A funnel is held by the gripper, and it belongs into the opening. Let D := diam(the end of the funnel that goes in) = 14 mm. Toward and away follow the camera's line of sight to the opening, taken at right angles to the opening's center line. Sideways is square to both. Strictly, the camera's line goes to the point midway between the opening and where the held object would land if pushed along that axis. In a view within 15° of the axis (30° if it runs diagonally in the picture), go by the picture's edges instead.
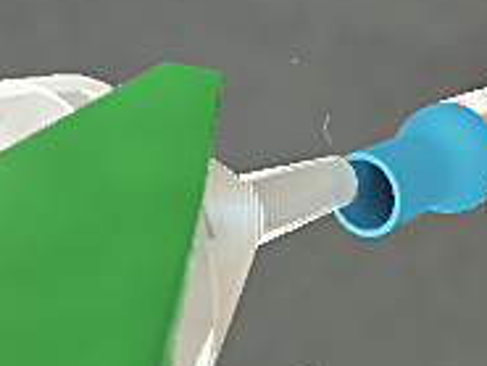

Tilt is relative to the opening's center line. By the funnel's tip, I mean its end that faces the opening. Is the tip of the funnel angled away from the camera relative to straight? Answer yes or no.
no

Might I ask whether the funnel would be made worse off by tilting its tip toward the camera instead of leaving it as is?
Yes

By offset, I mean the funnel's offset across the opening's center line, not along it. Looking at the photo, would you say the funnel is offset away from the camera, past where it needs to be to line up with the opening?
Yes

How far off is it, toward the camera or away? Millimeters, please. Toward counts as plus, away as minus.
-4.6 mm

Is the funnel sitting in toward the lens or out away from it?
out

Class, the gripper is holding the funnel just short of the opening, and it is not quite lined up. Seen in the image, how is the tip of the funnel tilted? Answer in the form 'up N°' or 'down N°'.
down 2.3°

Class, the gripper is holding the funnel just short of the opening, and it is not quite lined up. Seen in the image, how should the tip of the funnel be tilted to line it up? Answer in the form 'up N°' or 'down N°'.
up 2.3°

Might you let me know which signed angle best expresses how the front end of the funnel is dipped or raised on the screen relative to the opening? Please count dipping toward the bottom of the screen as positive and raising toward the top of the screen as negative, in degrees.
+2.3°

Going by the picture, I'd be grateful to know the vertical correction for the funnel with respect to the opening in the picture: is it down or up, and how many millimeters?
Down, 5.0 mm

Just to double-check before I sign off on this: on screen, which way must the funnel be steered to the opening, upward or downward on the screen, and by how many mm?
Downward, 5.0 mm

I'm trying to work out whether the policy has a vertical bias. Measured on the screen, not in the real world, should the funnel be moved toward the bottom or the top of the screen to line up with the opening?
Bottom
